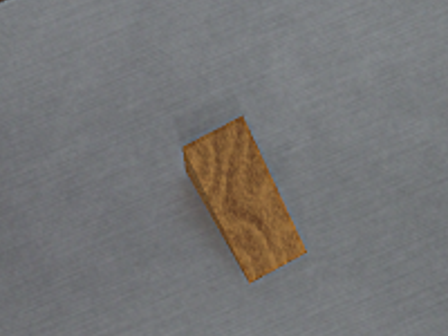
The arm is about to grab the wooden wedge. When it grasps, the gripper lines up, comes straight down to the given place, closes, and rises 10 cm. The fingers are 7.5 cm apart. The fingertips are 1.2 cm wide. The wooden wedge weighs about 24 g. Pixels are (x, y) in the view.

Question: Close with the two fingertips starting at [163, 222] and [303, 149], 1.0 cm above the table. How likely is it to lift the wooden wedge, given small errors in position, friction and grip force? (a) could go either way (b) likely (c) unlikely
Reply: b
